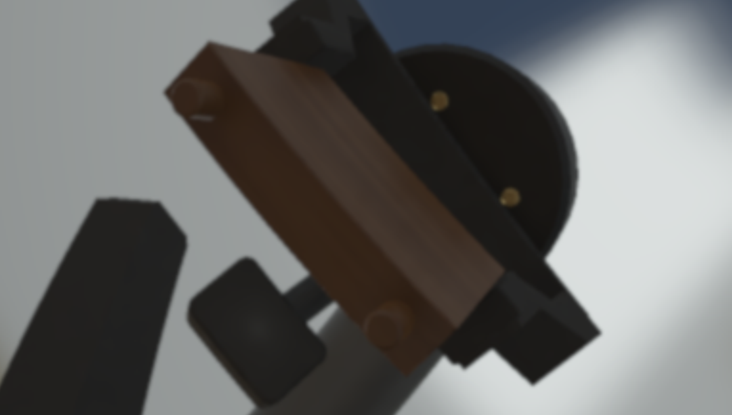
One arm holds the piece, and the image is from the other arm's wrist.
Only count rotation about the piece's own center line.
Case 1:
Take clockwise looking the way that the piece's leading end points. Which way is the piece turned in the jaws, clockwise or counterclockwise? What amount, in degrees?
6.5 degrees clockwise
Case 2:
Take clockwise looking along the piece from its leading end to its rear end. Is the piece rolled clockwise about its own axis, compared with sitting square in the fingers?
no
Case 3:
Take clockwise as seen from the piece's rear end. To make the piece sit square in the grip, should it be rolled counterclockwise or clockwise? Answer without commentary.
counterclockwise
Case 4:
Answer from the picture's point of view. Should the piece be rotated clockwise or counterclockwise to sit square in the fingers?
clockwise
